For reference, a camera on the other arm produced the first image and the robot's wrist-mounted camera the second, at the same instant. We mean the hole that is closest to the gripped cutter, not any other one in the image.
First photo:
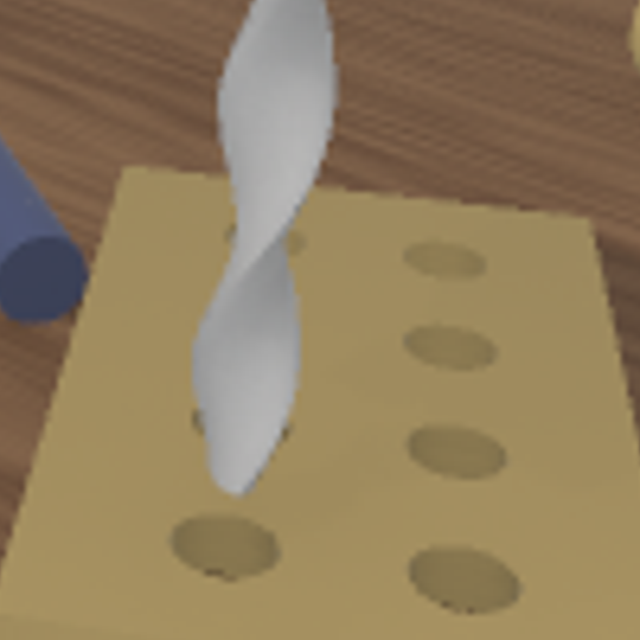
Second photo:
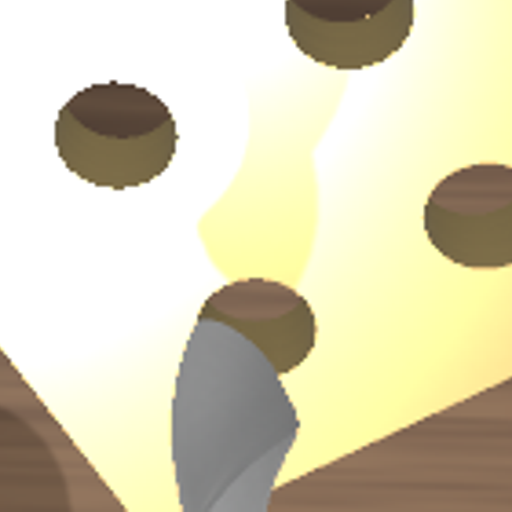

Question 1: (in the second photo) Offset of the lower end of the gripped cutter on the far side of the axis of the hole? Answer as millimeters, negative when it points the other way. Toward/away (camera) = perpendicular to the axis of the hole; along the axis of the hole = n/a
-2.0
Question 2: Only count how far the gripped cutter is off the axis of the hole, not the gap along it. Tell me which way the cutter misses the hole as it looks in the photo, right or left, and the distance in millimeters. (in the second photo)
Left, 1.4 millimeters
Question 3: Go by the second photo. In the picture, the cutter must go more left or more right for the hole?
More right
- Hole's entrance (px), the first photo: x=225, y=545
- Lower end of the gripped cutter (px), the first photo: x=232, y=468
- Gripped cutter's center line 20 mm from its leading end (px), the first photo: x=260, y=231
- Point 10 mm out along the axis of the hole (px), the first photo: x=238, y=437
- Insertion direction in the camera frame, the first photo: [-0.04, 0.87, 0.49]
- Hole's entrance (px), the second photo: x=256, y=329
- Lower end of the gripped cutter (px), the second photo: x=237, y=363
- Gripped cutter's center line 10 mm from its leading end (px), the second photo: x=233, y=472
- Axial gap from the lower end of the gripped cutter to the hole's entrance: 5.6 mm
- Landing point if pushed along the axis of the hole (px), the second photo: x=236, y=305
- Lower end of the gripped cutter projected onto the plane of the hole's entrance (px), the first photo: x=225, y=527
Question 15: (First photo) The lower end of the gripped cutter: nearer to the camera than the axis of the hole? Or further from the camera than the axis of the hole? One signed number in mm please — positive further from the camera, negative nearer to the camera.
2.4
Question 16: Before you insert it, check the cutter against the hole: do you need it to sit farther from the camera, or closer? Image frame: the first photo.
Closer
